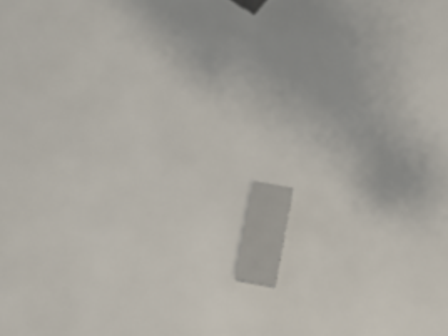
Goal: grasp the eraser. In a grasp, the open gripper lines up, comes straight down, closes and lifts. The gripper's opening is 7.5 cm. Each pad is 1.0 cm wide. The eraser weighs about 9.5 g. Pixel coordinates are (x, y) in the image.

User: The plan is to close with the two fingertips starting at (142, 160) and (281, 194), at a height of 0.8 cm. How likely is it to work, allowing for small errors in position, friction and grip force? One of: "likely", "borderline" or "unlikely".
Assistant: unlikely
